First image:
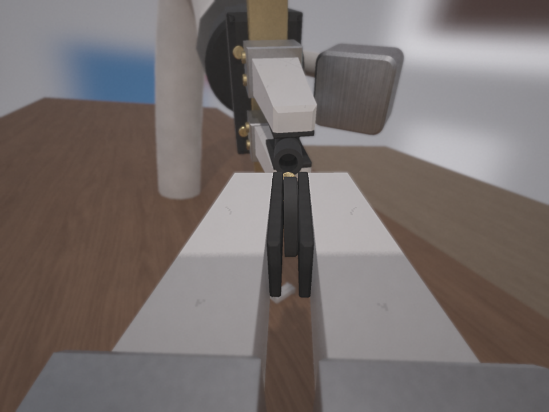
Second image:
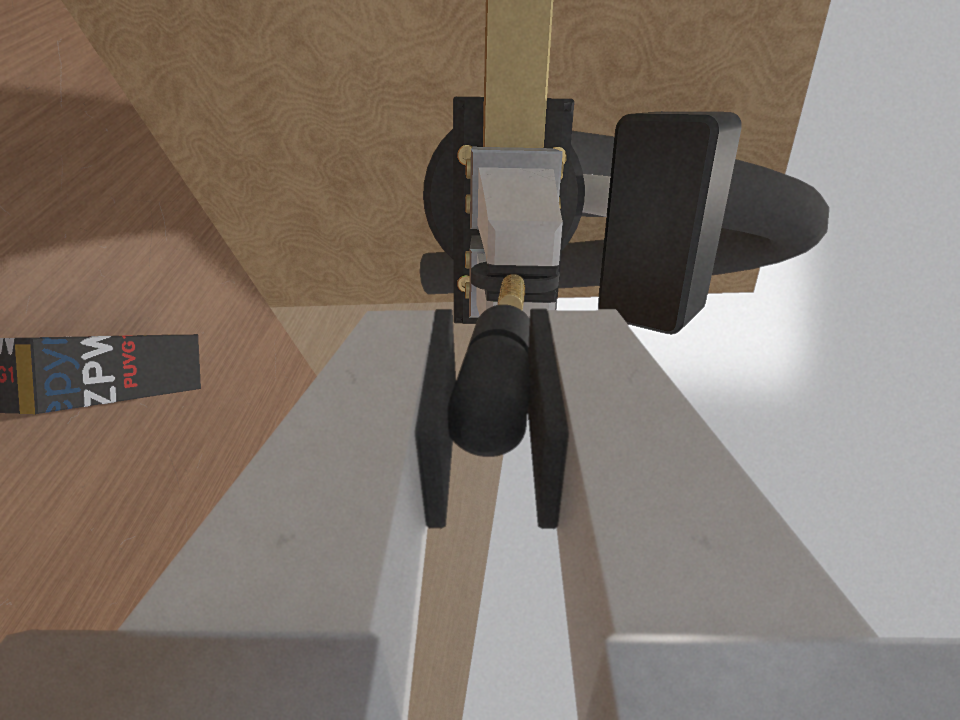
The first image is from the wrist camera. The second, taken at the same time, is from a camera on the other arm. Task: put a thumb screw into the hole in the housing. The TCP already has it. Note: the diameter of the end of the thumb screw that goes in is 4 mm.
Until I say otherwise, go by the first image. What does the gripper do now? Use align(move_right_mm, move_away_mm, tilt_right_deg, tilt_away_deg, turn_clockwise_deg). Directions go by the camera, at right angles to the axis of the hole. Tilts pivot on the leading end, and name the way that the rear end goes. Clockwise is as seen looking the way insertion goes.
align(0.2, 0.1, -1, -1, 0)
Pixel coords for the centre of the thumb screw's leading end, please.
(288, 179)
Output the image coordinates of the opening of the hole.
(288, 162)
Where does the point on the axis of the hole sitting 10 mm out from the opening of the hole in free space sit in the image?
(289, 179)
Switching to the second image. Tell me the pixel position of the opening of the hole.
(504, 332)
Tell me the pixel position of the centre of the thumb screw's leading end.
(510, 307)
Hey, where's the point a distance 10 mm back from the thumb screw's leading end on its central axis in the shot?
(513, 286)
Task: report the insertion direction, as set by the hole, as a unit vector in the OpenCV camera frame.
[-0.12, 0.43, -0.89]
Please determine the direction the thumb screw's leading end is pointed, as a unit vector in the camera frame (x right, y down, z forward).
[-0.10, 0.44, -0.89]
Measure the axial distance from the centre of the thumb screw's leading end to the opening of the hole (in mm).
10 mm
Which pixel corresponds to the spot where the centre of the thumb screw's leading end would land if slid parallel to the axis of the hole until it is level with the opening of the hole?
(504, 333)
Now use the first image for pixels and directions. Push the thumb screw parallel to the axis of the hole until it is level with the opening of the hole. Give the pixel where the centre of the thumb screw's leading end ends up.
(287, 162)
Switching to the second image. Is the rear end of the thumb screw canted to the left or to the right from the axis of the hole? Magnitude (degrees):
left, 1°
